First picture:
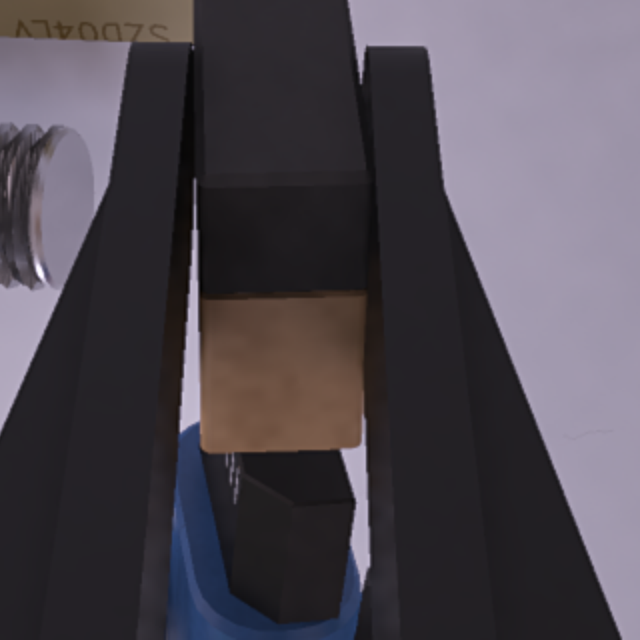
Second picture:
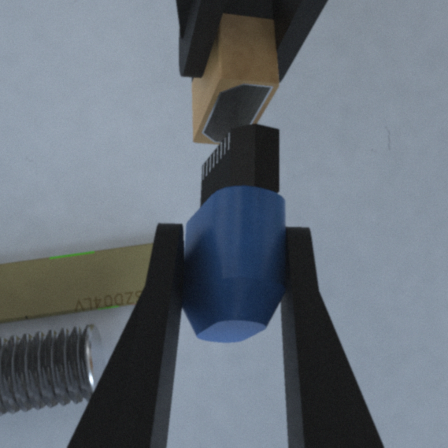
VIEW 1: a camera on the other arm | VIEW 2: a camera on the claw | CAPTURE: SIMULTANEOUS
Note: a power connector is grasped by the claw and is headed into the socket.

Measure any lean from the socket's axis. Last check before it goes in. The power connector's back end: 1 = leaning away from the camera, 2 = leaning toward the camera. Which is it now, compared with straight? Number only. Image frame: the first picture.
2
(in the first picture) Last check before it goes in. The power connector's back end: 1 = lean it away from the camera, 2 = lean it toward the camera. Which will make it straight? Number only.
1
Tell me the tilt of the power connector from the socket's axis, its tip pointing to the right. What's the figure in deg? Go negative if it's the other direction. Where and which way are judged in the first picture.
4
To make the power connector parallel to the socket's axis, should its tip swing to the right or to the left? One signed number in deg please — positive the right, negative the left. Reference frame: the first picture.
-4
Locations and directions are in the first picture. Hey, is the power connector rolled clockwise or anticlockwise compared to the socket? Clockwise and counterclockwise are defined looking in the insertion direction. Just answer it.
clockwise
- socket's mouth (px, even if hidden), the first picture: (273, 323)
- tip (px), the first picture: (274, 396)
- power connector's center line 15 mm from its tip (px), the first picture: (259, 531)
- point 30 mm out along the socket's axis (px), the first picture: (270, 585)
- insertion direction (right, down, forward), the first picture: [0.02, -0.84, -0.55]
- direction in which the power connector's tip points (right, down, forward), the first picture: [0.09, -0.85, -0.51]
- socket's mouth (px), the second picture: (233, 115)
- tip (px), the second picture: (235, 151)
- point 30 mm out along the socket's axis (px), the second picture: (239, 259)
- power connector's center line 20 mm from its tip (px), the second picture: (232, 246)
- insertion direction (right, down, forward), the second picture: [-0.04, -0.94, 0.35]
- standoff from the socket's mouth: 8 mm
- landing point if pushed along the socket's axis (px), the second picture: (233, 115)
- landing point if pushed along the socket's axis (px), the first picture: (275, 322)
